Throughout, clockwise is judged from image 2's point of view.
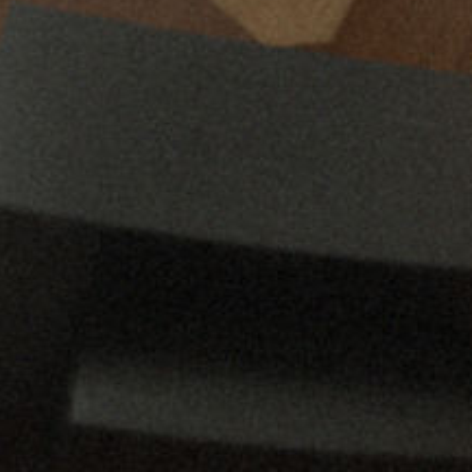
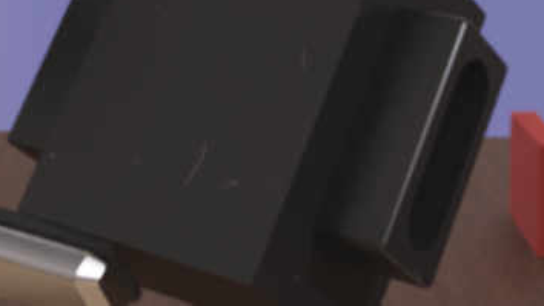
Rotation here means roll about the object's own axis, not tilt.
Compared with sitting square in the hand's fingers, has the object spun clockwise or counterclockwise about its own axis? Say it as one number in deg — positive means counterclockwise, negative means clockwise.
17

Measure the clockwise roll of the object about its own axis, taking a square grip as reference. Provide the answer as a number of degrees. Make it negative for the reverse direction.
-17
